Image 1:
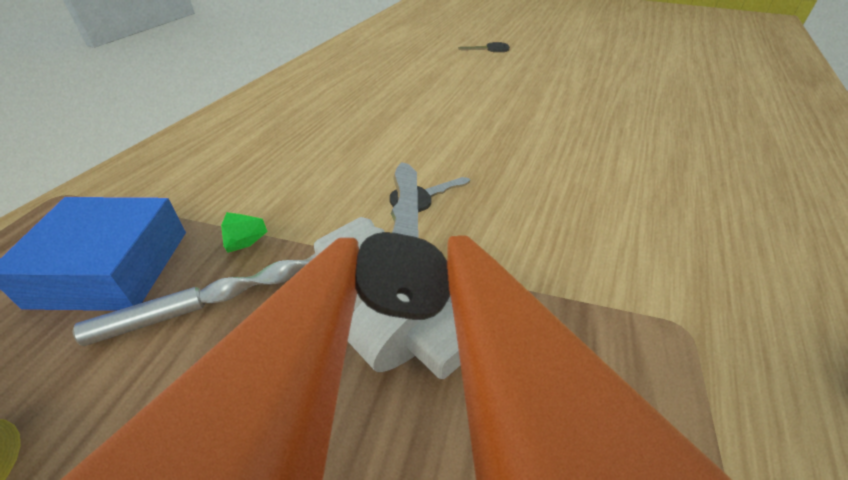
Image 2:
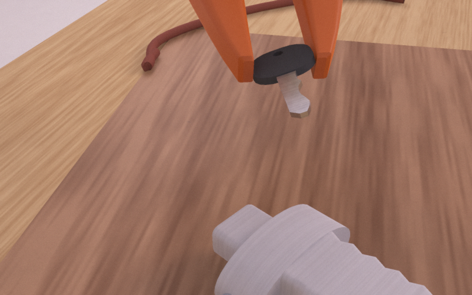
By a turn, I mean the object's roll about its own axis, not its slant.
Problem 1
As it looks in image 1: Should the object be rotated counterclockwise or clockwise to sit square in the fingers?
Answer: counterclockwise

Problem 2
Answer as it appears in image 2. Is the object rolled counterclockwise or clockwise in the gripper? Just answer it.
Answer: counterclockwise

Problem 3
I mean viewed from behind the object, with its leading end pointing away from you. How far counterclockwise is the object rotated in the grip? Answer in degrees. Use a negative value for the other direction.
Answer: -18

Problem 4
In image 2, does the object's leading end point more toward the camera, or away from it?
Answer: toward

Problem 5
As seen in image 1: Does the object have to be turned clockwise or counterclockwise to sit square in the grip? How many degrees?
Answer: 18° counterclockwise
